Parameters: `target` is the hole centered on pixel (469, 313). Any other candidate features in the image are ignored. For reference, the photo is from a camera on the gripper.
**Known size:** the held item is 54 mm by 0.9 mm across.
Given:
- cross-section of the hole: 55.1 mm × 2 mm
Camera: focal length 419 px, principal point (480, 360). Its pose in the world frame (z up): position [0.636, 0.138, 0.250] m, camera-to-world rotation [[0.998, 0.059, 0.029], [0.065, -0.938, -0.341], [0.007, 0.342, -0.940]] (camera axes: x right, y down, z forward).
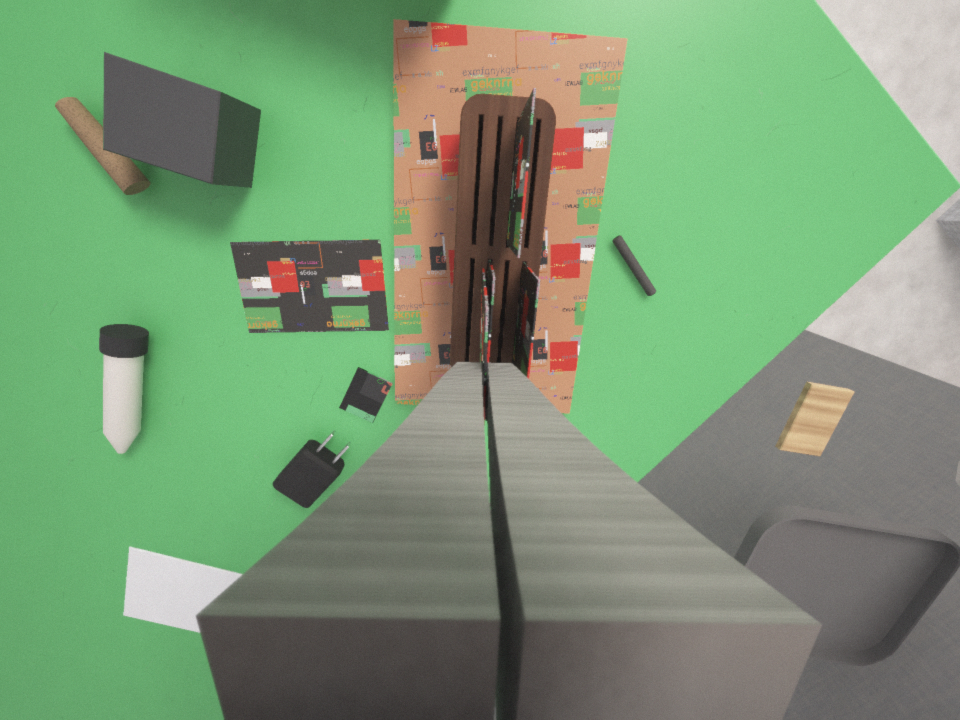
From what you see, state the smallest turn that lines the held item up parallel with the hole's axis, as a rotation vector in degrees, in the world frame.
[0, 0, 0]
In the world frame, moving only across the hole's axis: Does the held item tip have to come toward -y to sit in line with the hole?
No
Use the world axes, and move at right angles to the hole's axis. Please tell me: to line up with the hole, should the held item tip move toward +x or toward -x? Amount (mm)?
6.3 mm -x
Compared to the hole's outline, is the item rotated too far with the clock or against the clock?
against
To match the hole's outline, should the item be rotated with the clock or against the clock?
with
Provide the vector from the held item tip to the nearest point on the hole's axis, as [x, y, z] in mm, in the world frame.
[-6.3, 3.8, 0.0]
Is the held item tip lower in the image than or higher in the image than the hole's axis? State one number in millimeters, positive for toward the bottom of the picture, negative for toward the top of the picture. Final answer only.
4.2
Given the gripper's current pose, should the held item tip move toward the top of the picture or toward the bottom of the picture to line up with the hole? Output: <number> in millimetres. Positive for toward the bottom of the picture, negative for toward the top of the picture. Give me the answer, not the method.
-4.2
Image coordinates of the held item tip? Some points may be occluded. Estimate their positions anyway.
(481, 322)
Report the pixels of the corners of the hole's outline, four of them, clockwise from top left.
(470, 258), (474, 259), (468, 363), (464, 363)
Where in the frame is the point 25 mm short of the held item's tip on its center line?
(482, 336)
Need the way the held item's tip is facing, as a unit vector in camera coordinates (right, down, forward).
[-0.01, -0.34, 0.94]
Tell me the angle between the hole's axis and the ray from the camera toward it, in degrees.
14
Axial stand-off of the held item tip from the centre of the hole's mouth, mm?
Hard to tell from nearly end-on: probably 0 to 20 mm. A side view would settle it.
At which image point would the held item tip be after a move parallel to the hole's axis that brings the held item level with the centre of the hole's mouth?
(481, 321)
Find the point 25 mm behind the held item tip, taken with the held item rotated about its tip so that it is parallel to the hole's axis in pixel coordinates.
(482, 336)
